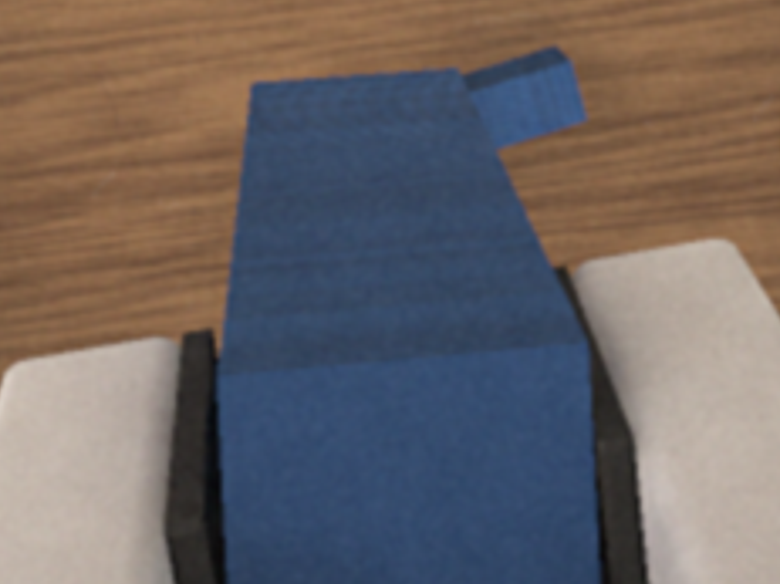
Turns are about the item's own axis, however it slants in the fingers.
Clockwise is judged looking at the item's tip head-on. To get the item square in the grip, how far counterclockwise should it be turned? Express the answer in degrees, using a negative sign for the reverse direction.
-5

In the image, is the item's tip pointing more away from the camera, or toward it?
Away
